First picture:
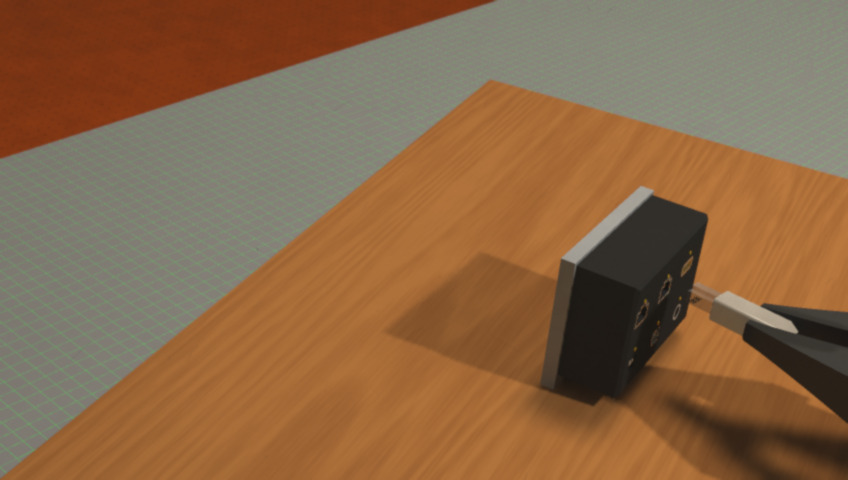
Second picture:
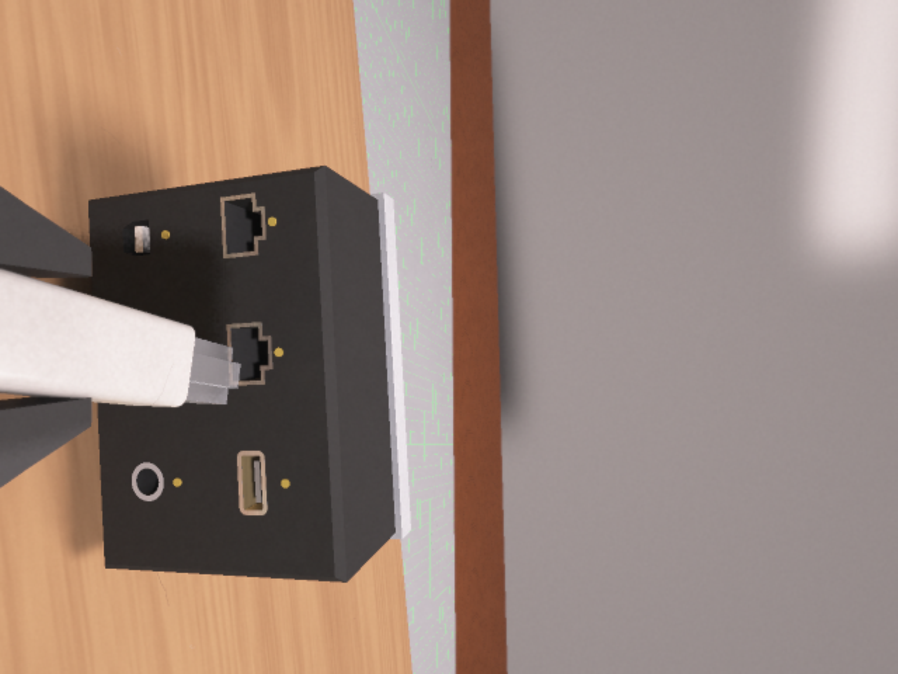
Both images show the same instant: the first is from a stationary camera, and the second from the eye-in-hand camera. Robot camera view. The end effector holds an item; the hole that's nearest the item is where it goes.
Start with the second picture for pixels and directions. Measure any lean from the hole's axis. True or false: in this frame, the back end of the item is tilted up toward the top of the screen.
True
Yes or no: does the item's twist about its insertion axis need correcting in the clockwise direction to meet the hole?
No
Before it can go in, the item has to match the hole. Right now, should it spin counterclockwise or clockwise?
counterclockwise
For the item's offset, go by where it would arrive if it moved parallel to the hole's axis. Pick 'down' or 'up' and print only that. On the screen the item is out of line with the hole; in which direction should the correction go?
up
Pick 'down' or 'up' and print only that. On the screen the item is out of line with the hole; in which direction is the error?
down
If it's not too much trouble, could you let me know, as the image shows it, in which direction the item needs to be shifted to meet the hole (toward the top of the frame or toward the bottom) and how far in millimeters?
Toward the top of the frame, 4.2 mm
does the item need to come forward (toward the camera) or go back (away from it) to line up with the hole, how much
back, 1.9 mm
